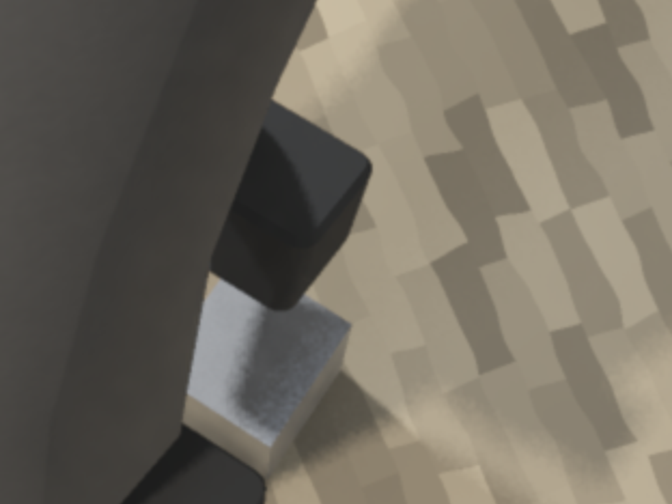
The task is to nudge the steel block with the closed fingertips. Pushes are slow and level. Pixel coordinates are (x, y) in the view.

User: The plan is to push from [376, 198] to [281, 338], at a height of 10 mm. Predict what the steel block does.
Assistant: It slides along with almost no turn.
